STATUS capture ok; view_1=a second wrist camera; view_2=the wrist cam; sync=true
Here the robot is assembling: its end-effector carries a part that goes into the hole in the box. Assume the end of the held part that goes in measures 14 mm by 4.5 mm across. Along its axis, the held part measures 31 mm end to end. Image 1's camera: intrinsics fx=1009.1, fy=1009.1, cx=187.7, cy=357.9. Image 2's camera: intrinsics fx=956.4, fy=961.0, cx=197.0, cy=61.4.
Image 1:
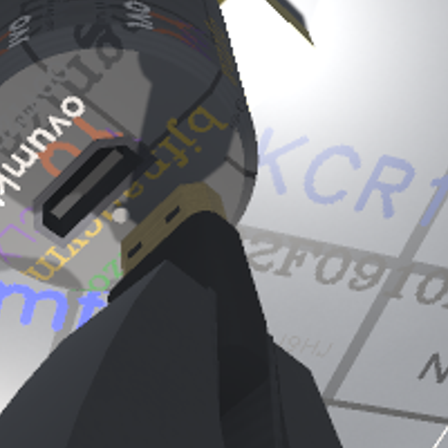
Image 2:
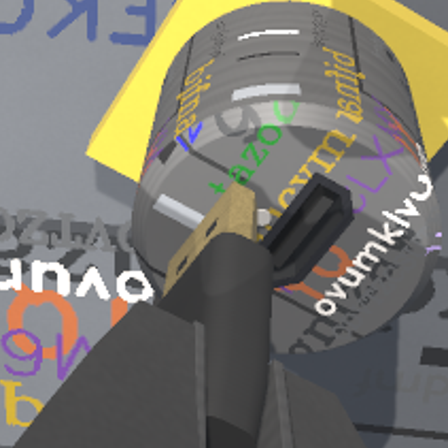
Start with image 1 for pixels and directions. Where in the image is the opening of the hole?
(86, 188)

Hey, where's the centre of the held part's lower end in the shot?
(163, 223)

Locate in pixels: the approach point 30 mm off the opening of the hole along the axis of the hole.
(93, 369)

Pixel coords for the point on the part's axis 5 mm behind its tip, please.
(168, 247)

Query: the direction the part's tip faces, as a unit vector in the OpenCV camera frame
[-0.13, -0.64, 0.76]

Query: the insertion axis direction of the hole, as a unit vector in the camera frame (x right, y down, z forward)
[-0.09, -0.68, 0.73]

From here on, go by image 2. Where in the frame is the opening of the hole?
(301, 237)

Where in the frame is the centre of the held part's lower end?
(217, 230)

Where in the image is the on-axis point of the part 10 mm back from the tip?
(209, 294)

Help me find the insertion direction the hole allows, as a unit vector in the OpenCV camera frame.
[0.08, -0.45, 0.89]

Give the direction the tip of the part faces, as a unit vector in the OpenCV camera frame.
[0.10, -0.50, 0.86]

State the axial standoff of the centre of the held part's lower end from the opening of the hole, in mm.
2

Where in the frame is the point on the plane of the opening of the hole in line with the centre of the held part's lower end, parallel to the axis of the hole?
(218, 220)

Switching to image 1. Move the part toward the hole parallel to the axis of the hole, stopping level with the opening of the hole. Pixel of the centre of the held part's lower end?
(162, 213)

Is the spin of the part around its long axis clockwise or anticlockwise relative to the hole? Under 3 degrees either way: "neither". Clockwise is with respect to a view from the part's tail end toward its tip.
neither

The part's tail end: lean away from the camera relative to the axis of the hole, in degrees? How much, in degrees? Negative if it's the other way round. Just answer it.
-3

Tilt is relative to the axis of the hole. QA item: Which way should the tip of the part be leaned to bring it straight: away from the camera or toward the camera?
The tip should be leaned 3° toward the camera.

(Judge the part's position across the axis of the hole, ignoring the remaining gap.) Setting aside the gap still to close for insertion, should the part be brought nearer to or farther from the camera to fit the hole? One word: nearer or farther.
nearer
